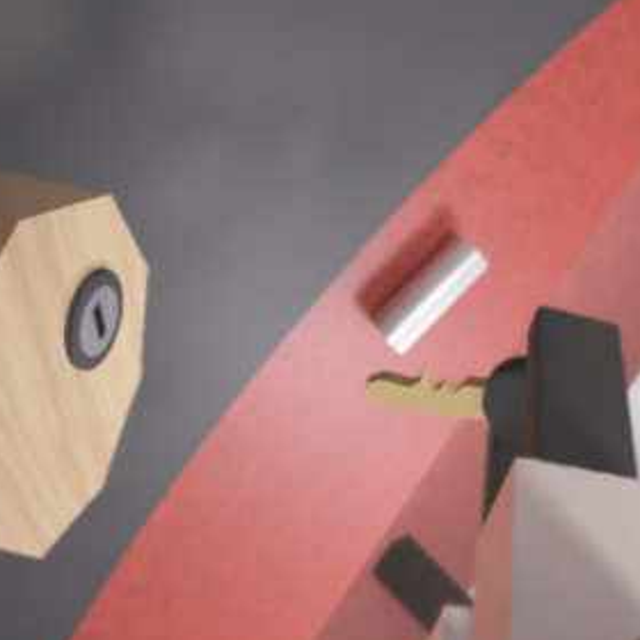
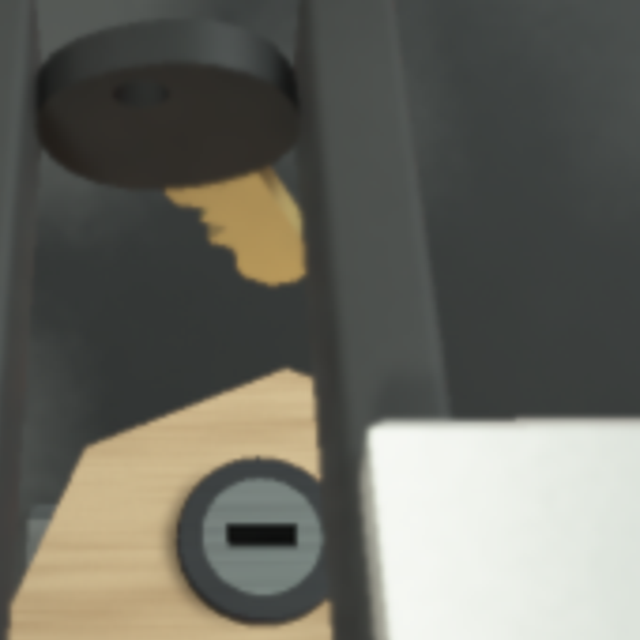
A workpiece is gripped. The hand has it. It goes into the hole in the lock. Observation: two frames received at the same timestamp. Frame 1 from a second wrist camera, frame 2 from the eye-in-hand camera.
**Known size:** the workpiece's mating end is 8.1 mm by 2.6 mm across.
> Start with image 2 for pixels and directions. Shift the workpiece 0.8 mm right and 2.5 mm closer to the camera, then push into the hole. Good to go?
Not yet. Swing the workpiece's rear end 17.7° right and 10.4° farther from the camera, pivoting on its leading end. Then make that move, and push it straight in.
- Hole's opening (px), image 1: [99, 321]
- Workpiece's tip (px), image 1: [368, 384]
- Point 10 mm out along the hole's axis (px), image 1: [140, 333]
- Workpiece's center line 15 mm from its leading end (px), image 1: [445, 394]
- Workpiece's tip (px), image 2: [282, 269]
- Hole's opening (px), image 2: [261, 535]
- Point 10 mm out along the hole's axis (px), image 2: [265, 501]
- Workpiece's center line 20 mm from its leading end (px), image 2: [215, 177]
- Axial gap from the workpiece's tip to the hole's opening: 56.5 mm
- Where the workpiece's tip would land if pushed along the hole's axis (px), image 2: [256, 514]
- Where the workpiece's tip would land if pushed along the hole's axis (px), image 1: [105, 310]

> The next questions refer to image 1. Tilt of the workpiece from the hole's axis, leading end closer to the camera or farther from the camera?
Farther
